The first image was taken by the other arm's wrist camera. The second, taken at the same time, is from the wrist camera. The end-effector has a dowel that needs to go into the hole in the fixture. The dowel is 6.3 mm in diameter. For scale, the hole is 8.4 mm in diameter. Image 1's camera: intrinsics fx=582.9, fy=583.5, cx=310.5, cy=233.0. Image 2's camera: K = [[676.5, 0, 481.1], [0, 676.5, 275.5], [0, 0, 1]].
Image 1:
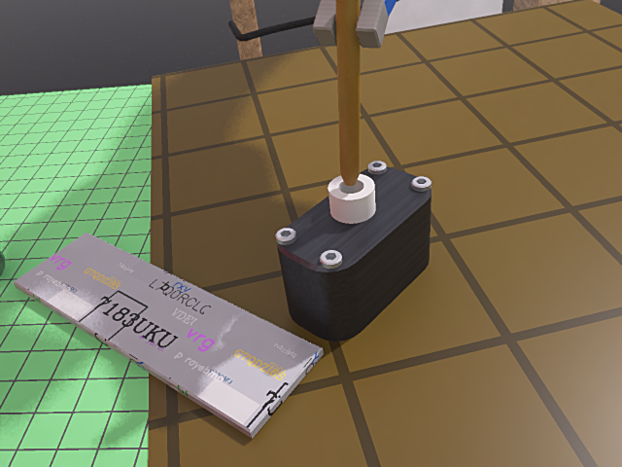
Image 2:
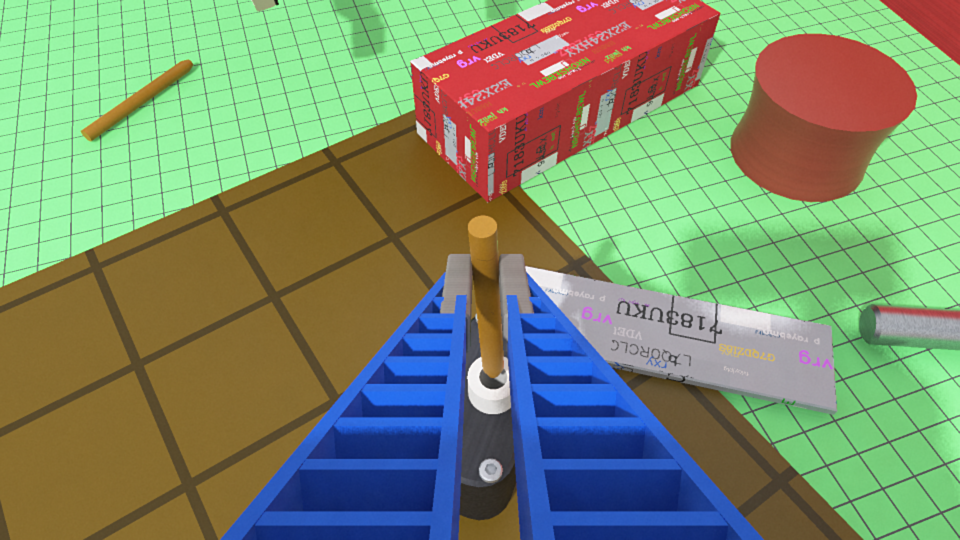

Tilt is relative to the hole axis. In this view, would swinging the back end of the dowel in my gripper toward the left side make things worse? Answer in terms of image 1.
No
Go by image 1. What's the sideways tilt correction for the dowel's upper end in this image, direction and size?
Left, 3°
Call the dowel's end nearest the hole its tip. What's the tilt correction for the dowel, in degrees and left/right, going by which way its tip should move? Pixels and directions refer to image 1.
3° right
